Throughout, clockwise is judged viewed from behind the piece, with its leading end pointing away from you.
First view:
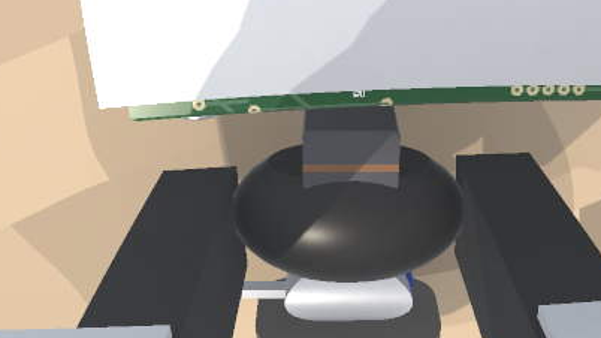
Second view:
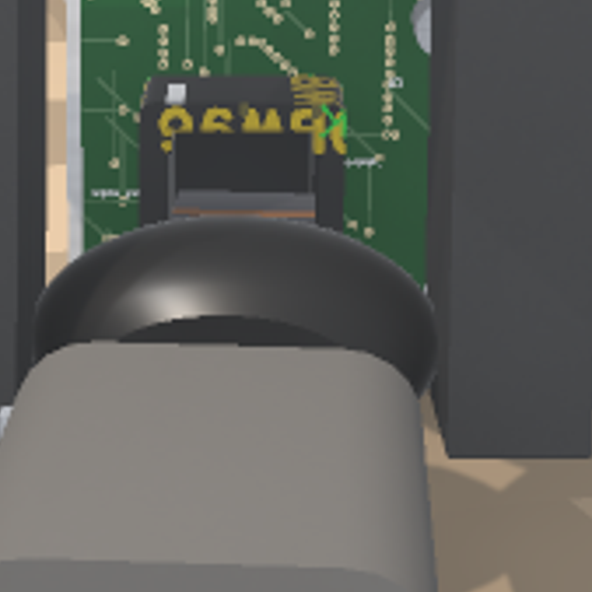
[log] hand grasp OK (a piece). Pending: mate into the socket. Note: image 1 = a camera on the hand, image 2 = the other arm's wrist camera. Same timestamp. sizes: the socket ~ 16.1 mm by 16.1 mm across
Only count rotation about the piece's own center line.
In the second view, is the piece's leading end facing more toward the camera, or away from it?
away
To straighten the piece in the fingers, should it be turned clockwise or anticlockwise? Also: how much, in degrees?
0.0°
